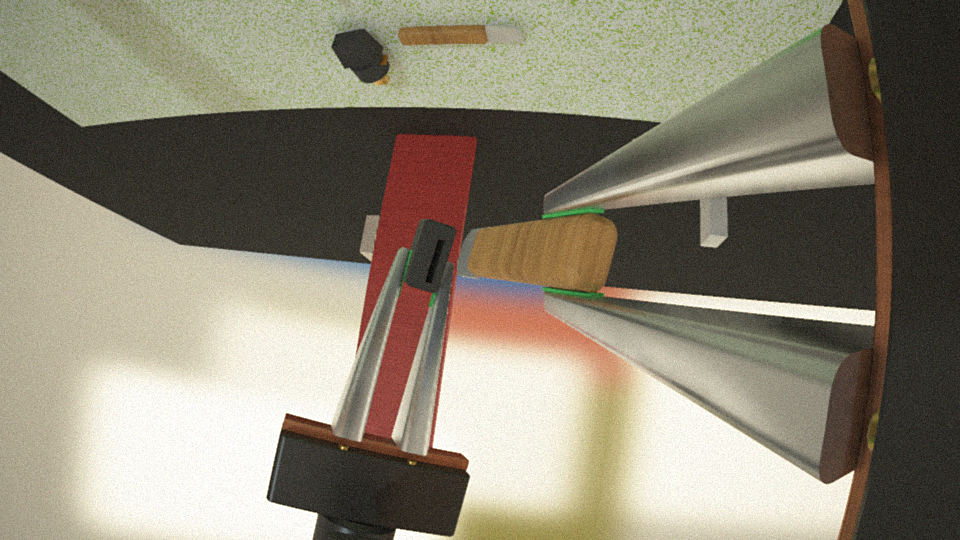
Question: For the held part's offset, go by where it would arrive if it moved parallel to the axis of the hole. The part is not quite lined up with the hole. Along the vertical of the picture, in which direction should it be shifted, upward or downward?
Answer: Downward
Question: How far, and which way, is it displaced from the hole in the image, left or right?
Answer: 6.6 mm right
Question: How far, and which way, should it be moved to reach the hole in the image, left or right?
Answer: 6.6 mm left
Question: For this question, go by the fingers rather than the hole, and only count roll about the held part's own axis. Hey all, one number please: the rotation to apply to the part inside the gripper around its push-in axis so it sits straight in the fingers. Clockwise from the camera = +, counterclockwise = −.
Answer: -17°
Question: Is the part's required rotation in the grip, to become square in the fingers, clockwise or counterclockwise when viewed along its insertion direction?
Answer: Counterclockwise
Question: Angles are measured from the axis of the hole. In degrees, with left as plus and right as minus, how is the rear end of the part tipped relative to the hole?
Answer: -3°
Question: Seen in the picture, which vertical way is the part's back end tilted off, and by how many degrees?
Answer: Up, 4°
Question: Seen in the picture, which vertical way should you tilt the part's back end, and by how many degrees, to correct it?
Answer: Down, 4°
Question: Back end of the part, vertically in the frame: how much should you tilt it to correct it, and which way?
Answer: 4°, down
